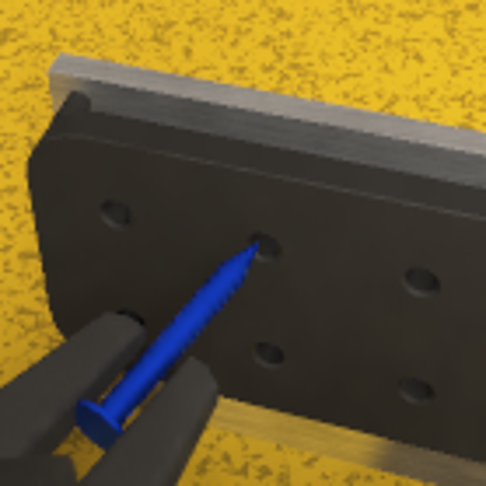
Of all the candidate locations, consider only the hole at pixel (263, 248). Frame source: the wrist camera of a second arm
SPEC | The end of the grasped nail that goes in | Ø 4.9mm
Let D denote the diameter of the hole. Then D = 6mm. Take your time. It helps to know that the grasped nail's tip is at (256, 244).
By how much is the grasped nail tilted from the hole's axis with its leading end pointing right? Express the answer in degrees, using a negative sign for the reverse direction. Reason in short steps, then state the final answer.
Leading end at (256, 244)
30 mm back along its center line: (152, 366)
If it were straight, that would be at (195, 373)
The difference has a component of 42.8 px left
At about 6.23 px/mm, that's 42.8 / 6.23 = 6.9 mm
Its rear end leans asin(6.9 / 30) = 13° that way, so its leading end points right
Final answer: +13
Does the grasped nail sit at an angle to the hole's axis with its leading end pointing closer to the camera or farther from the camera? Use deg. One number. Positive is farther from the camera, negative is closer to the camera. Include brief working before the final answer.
If it were straight, the grasped nail would be seen about 48° from end-on
It's seen about 59° from end-on
Its rear end leans 59 - 48 = 11° farther from the camera, so its leading end points closer to the camera
Final answer: -11
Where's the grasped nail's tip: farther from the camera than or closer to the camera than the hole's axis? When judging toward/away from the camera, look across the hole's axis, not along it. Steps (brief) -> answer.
Leading end at (256, 244), hole at (263, 248)
Gap along the axis ≈ 10.0 mm
Pushed straight in, it lands at (274, 206)
Its miss has a component of 41.9 px closer to the camera
Scale that way ≈ 3.72 px/mm
Offset = 41.9 / 3.72 = 11.3 mm
Final answer: Closer
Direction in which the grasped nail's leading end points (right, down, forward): [0.57, -0.56, 0.60]
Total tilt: 16 degrees
